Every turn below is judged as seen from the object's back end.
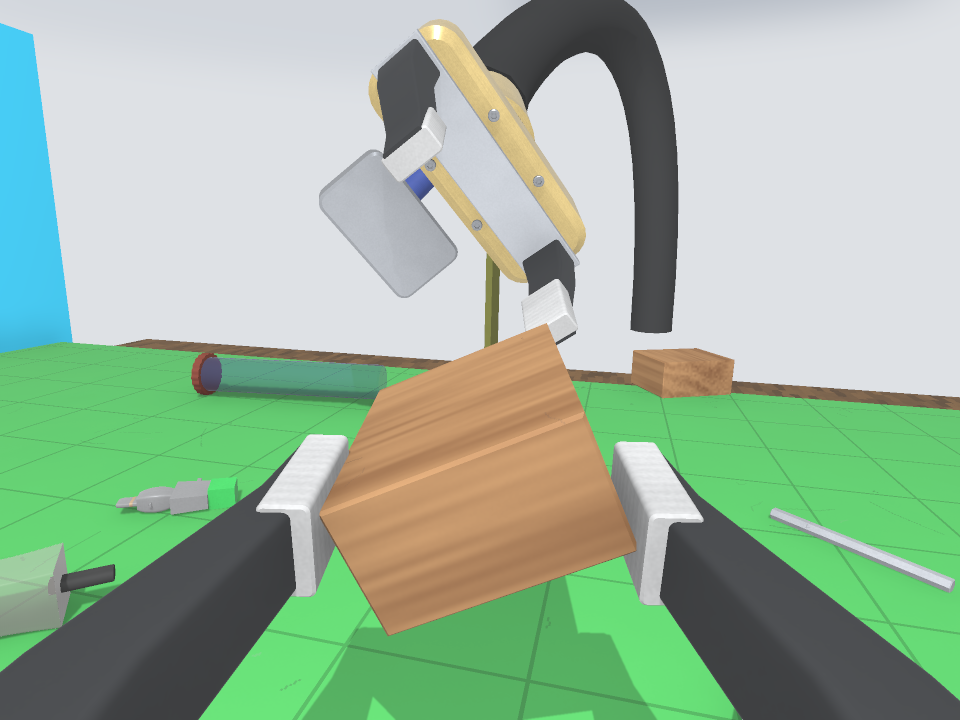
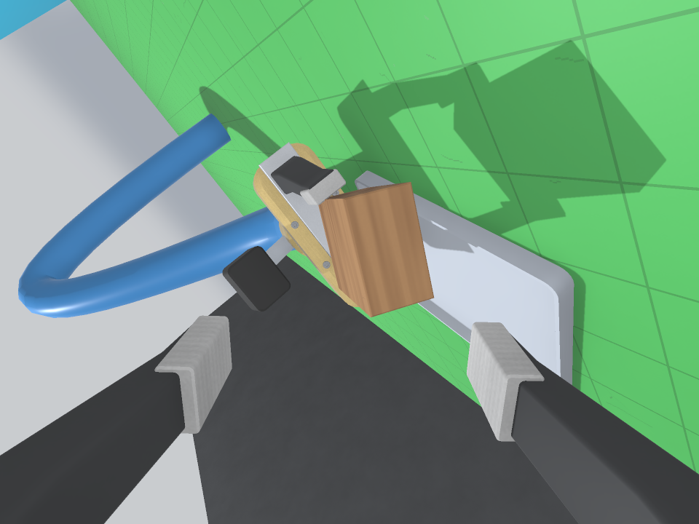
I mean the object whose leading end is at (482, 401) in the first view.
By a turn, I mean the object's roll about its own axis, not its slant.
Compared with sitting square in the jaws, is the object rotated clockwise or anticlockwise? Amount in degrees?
anticlockwise, 24 deg
